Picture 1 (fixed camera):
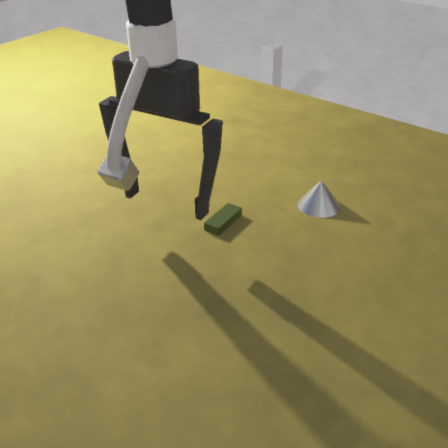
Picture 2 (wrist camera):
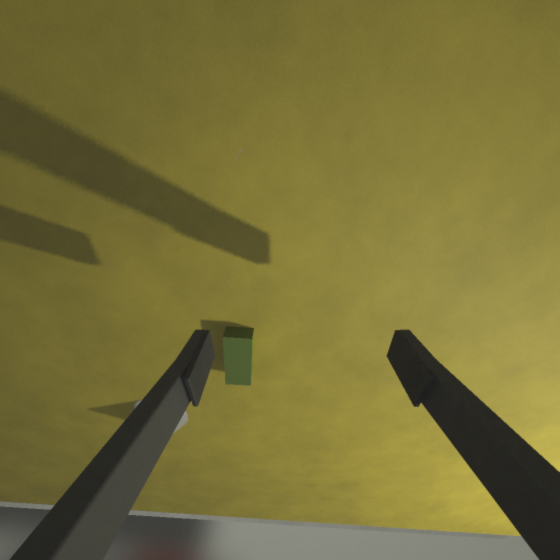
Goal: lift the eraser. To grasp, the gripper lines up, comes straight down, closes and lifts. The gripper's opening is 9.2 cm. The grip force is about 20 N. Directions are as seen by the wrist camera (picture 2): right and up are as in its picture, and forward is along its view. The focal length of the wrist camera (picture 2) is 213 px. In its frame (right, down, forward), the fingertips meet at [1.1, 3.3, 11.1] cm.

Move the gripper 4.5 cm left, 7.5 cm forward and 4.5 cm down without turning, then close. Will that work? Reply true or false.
true

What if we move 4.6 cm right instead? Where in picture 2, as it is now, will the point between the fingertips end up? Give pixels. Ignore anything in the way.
[389, 343]

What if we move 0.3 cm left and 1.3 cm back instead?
[298, 351]
